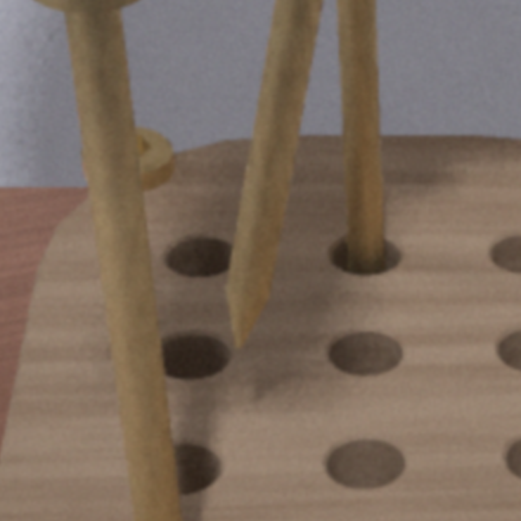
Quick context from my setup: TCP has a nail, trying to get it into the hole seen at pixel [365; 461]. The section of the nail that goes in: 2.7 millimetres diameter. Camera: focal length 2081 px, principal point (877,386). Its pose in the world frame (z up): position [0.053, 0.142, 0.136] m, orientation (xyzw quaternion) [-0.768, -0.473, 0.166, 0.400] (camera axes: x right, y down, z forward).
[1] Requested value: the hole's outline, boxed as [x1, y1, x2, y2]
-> [326, 436, 404, 486]
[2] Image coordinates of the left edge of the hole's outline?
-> (326,463)
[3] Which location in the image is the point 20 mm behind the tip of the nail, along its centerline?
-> (287,67)
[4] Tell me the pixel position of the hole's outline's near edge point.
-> (368,486)
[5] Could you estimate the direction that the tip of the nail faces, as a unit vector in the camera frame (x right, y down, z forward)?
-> [-0.29, 0.84, 0.46]
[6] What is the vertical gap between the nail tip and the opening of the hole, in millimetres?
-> 9.6 mm
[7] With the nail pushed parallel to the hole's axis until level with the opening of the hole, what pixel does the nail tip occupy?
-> (248,457)
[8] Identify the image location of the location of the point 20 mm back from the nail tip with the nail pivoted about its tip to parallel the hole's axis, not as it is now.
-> (214,81)
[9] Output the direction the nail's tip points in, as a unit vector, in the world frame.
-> [0.06, -0.23, -0.97]
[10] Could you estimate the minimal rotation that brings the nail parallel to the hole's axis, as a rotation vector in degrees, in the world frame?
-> [14, 3, 0]
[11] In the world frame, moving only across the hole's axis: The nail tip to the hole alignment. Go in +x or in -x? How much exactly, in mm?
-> +x, 3.3 mm
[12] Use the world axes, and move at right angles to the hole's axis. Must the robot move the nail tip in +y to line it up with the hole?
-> Yes
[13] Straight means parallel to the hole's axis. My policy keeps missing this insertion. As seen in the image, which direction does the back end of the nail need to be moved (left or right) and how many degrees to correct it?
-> Left, 12 degrees
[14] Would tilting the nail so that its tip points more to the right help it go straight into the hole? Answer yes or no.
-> yes
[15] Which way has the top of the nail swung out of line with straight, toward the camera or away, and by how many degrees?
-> Away from the camera, 7°
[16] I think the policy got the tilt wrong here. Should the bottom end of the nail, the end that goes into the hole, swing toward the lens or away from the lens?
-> away
